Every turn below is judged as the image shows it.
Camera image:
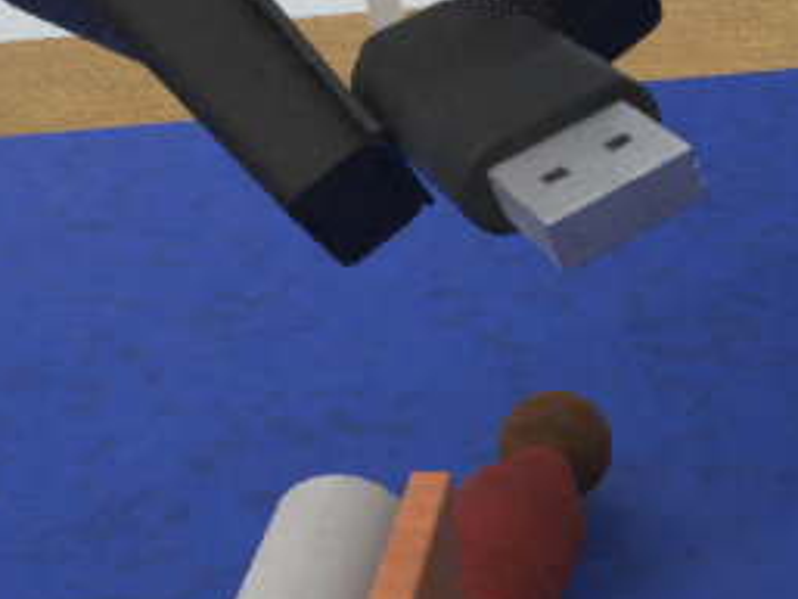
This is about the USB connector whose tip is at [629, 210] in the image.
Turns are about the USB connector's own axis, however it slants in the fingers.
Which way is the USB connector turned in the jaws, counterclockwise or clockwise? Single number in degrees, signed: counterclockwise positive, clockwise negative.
-12

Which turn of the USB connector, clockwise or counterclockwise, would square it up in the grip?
counterclockwise
